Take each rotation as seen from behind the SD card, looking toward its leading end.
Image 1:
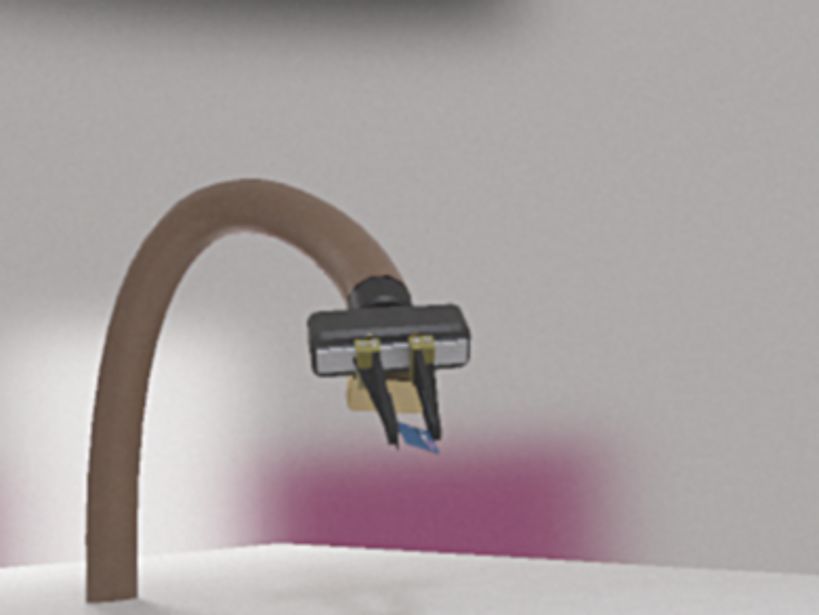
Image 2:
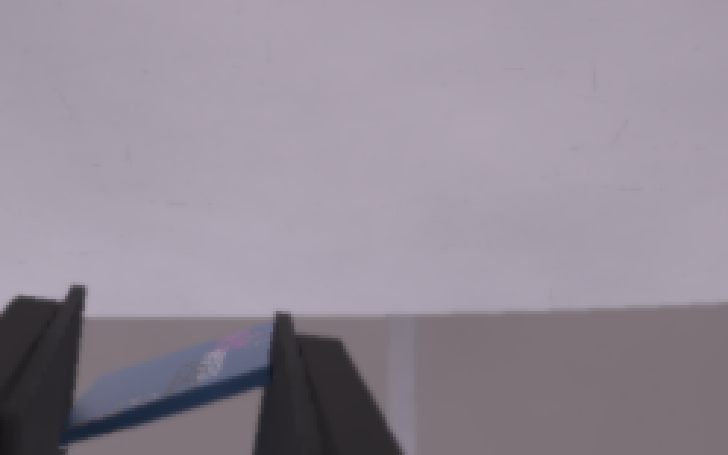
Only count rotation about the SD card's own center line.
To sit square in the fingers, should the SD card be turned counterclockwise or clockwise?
clockwise

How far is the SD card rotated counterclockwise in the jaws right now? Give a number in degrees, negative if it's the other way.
26.4

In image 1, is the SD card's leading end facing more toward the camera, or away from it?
toward
